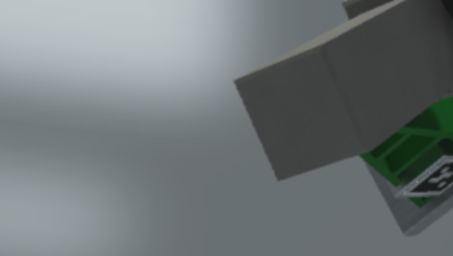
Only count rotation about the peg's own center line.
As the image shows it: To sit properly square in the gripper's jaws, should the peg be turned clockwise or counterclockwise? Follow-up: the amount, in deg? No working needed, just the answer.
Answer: Counterclockwise, 19°

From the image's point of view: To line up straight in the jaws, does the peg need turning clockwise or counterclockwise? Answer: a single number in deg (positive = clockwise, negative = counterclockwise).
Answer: -19

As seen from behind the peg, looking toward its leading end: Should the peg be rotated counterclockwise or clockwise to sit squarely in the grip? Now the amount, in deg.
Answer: Clockwise, 19°

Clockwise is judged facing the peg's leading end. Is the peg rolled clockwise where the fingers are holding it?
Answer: Yes
